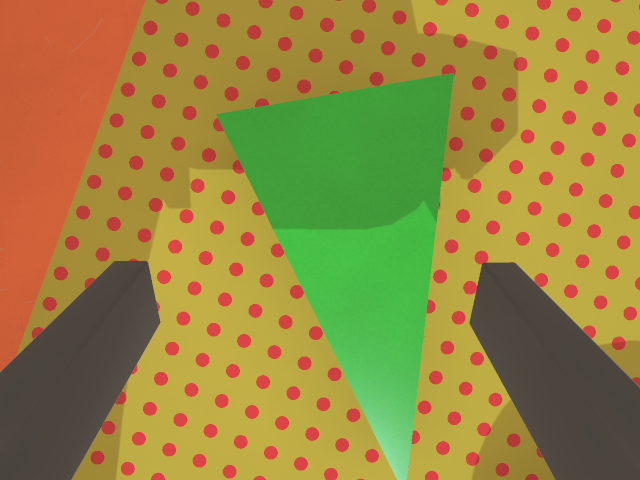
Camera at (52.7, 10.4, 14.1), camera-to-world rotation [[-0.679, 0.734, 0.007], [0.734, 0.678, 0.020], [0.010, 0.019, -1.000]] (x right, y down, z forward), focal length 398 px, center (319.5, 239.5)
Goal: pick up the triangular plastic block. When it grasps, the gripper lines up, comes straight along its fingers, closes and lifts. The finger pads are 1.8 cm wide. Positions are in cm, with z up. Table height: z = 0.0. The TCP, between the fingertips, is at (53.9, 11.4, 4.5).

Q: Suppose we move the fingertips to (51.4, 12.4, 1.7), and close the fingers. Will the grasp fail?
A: No.

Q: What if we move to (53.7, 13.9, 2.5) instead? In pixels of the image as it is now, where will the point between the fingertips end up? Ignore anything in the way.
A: (381, 336)

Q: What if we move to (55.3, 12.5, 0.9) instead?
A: (312, 331)

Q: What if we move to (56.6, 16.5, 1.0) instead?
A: (372, 441)

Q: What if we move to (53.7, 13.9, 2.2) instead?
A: (378, 335)

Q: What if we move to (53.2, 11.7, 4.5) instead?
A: (340, 282)

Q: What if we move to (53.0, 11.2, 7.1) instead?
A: (340, 271)
